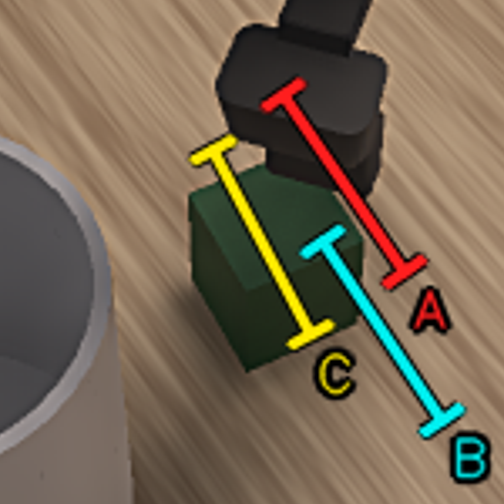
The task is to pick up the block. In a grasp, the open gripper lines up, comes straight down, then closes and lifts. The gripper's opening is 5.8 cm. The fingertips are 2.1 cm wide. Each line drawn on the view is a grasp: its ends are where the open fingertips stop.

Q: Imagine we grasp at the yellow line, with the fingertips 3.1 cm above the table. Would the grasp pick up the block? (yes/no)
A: yes
